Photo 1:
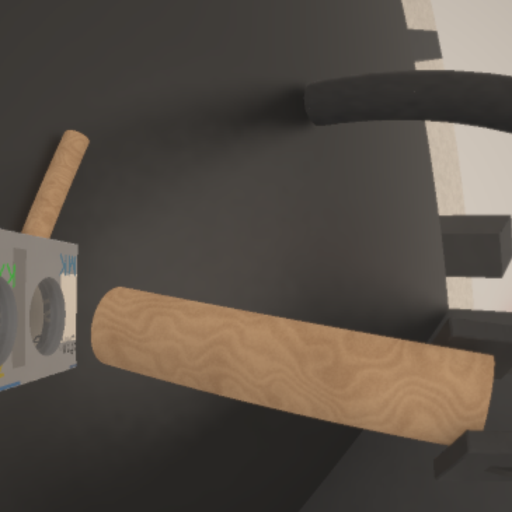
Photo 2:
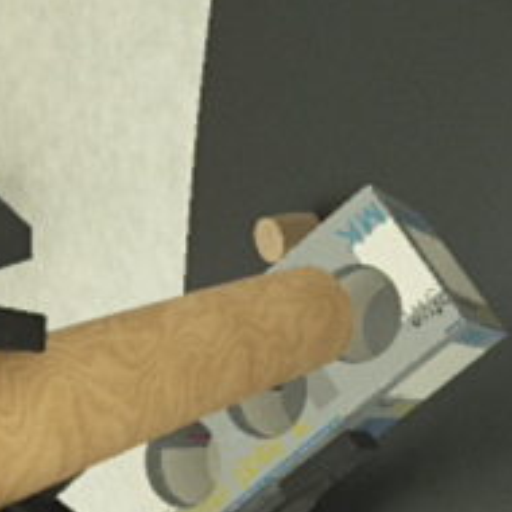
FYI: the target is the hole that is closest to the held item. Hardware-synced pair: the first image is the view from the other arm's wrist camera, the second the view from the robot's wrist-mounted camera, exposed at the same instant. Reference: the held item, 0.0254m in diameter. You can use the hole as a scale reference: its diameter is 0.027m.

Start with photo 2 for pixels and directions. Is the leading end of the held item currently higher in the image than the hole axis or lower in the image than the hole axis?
Lower

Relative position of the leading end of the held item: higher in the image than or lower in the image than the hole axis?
Lower

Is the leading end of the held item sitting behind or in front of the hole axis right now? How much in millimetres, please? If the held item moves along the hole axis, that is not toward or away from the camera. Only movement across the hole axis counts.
Behind, 0.5 mm

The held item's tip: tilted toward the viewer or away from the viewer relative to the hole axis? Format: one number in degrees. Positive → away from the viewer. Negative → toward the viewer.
-3.1

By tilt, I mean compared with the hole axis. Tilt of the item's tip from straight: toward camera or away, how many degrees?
Toward, 3.1°

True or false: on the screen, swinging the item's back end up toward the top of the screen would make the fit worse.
False
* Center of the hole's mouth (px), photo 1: (48, 316)
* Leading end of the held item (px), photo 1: (115, 325)
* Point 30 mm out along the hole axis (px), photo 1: (129, 320)
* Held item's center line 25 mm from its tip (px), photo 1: (182, 341)
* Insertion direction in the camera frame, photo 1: [-1.00, -0.02, 0.08]
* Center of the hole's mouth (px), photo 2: (355, 313)
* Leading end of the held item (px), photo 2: (308, 316)
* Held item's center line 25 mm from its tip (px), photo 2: (250, 336)
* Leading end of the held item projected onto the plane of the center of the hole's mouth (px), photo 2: (351, 325)
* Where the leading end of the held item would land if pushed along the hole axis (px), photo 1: (44, 322)
